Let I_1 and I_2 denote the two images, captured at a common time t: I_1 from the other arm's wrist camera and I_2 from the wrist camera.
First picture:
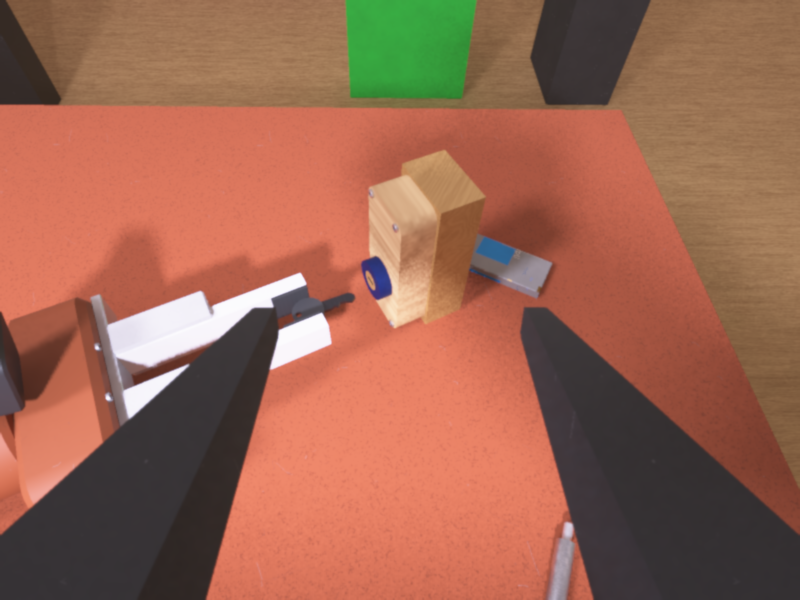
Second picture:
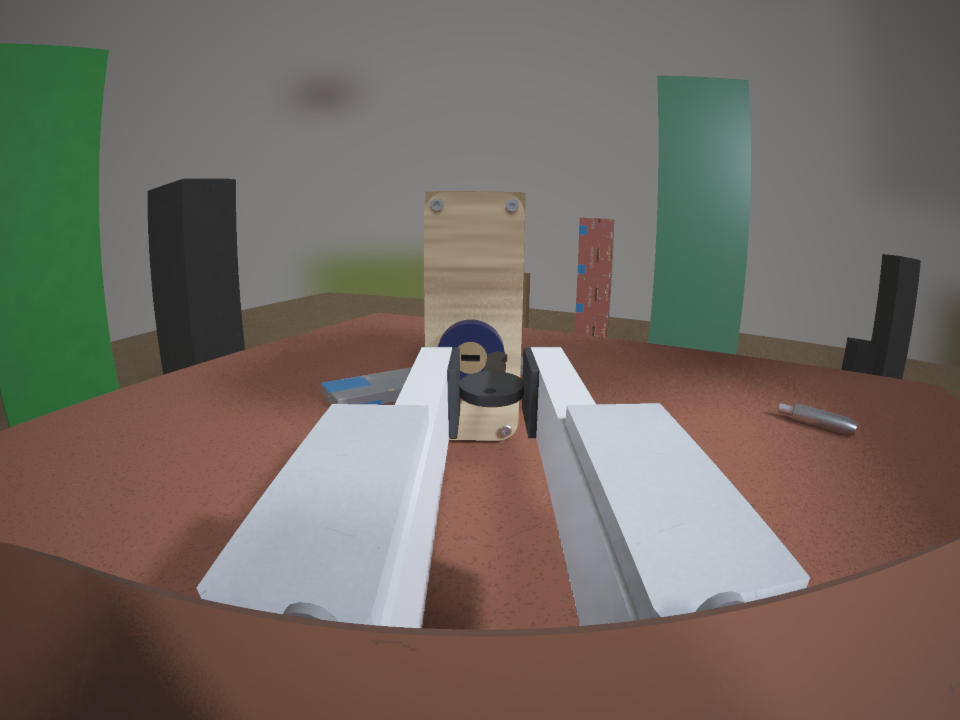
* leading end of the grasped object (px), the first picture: [354, 296]
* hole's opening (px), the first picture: [370, 280]
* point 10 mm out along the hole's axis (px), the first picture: [357, 285]
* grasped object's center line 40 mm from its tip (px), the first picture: [295, 316]
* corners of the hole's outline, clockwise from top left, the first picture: [367, 275], [373, 283], [373, 286], [367, 277]
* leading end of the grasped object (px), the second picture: [499, 354]
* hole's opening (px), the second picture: [470, 358]
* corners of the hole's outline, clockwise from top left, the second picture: [460, 354], [480, 354], [480, 361], [460, 361]
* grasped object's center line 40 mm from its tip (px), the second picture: [488, 399]
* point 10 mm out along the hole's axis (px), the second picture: [469, 364]
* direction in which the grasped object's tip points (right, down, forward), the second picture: [0.11, -0.35, 0.93]
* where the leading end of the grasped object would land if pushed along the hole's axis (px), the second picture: [497, 344]
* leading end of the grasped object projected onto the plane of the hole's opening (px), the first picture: [377, 287]

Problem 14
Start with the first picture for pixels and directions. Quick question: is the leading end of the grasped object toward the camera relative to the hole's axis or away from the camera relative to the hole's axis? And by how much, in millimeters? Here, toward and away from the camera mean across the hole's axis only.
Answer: toward, 11 mm

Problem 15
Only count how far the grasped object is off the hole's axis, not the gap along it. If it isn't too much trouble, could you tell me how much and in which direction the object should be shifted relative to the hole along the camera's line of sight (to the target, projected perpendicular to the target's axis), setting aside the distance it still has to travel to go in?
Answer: 11 mm away from the camera

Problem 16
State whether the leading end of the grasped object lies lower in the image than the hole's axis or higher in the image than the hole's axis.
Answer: lower

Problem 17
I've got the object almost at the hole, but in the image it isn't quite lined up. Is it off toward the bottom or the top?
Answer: bottom

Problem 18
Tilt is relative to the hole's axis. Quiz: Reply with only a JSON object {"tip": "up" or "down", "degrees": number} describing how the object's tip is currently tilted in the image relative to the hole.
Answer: {"tip": "down", "degrees": 2.7}

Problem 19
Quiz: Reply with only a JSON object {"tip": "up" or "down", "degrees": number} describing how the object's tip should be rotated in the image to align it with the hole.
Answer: {"tip": "up", "degrees": 2.7}

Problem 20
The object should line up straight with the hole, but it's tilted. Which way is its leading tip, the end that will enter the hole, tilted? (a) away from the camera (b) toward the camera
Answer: b

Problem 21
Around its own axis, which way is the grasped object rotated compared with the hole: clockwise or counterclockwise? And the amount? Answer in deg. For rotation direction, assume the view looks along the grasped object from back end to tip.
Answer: counterclockwise, 0.8°
